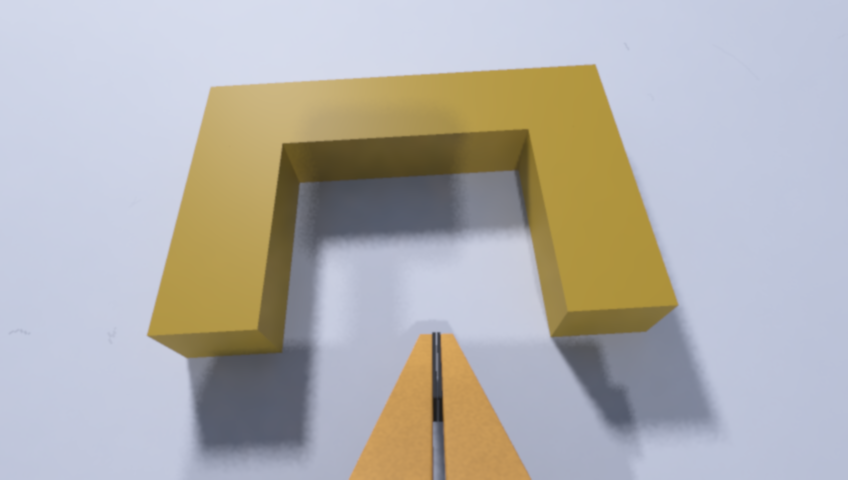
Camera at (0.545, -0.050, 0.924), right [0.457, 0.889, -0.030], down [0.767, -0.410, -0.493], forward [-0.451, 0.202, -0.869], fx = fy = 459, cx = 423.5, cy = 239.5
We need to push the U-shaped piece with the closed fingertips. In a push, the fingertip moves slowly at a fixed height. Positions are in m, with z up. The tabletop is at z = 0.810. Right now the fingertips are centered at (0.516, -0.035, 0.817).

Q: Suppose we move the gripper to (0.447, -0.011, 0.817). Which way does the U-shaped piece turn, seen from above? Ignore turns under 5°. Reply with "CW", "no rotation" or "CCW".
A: no rotation
